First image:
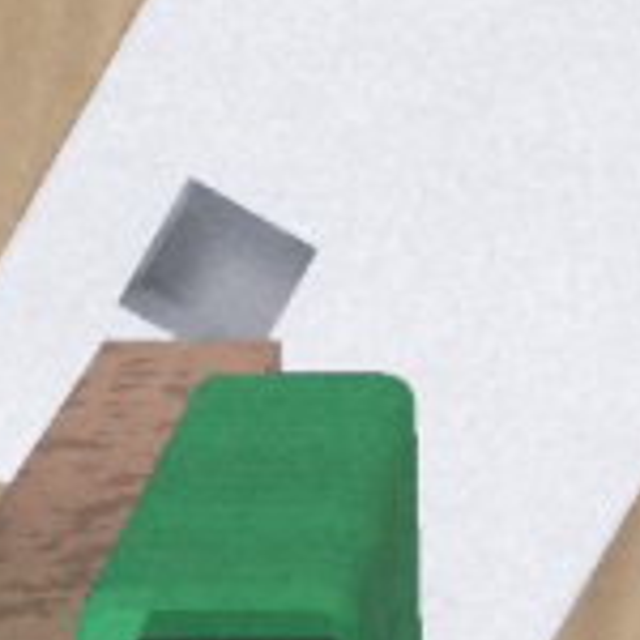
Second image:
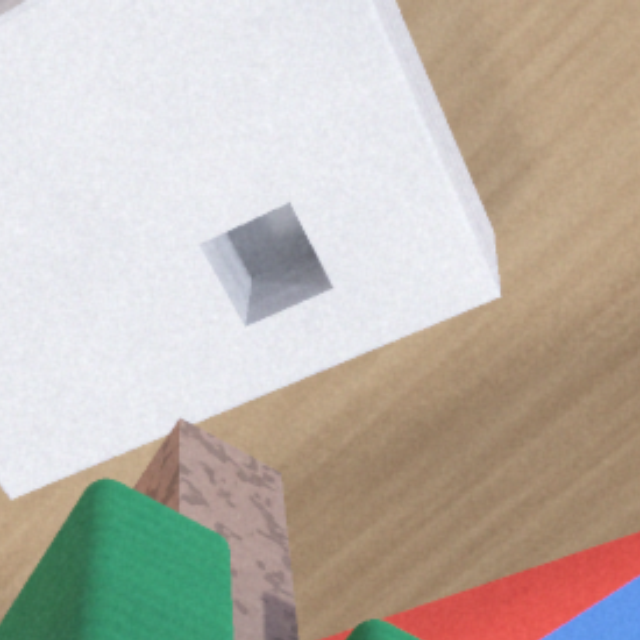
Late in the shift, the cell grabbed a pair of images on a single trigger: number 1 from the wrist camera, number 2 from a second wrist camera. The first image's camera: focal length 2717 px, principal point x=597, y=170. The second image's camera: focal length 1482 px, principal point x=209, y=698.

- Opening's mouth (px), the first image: x=217, y=276
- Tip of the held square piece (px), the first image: x=196, y=422
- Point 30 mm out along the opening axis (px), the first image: x=154, y=340
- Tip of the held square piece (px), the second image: x=200, y=490
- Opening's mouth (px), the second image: x=266, y=266
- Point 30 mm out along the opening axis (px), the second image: x=246, y=428
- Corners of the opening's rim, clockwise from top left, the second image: x=198, y=244, x=289, y=201, x=334, y=288, x=245, y=327
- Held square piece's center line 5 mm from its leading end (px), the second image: x=200, y=523
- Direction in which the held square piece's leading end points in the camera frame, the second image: [-0.01, -0.61, 0.80]
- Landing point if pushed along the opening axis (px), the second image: x=241, y=227
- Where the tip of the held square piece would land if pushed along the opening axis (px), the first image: x=282, y=306
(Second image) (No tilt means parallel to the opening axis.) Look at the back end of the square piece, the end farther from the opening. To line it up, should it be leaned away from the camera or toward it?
Away
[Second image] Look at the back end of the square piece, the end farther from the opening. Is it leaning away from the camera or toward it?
Toward it
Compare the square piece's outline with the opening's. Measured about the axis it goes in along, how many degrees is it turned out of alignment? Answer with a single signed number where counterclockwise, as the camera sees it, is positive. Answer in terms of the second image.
+30 degrees
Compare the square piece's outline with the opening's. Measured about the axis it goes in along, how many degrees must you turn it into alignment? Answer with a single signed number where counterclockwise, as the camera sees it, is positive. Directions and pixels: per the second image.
-30 degrees
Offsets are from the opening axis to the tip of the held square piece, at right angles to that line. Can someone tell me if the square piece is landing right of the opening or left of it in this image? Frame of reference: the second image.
It's landing left of it.
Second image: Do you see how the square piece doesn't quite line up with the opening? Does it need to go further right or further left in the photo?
It needs to go further right.
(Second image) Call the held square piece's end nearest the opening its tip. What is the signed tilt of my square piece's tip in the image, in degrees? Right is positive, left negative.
-5°
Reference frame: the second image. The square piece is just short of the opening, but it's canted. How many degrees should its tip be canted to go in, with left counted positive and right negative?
-5°
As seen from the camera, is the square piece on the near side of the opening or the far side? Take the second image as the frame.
near
